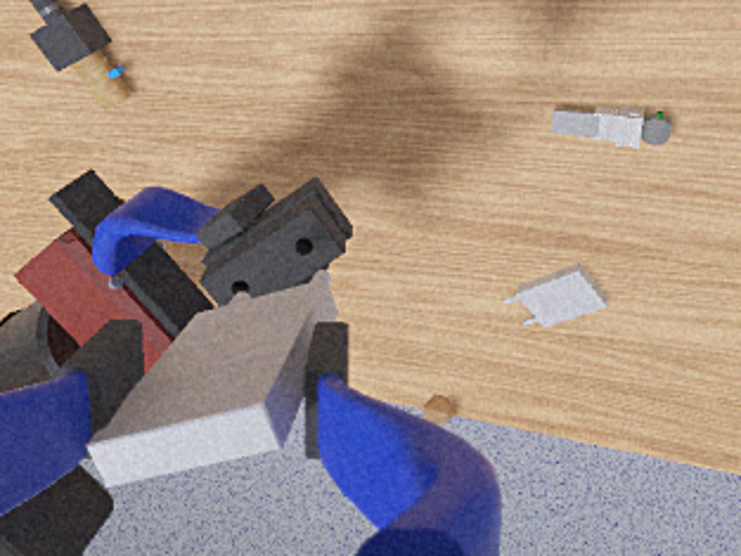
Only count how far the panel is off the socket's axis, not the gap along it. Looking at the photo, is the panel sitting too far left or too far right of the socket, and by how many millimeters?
Too far right, 3.9 mm
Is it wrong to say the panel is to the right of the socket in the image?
No
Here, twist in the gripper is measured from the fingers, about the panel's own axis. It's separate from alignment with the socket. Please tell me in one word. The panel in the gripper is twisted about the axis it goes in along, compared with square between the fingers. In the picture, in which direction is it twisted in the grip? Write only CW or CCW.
CCW
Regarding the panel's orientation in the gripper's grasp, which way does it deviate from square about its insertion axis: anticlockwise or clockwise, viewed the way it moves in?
Anticlockwise
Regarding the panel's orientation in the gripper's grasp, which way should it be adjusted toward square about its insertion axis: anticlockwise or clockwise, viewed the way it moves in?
Clockwise
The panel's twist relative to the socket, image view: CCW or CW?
CW
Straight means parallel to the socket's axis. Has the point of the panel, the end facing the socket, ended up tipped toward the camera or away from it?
Toward the camera
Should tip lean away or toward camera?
away
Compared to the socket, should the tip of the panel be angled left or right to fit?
Left.
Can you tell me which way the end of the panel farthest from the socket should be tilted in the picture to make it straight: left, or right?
Right
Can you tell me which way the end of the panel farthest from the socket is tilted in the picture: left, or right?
Left
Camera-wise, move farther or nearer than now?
Farther
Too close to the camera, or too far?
Too close.
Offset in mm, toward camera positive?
3.3 mm
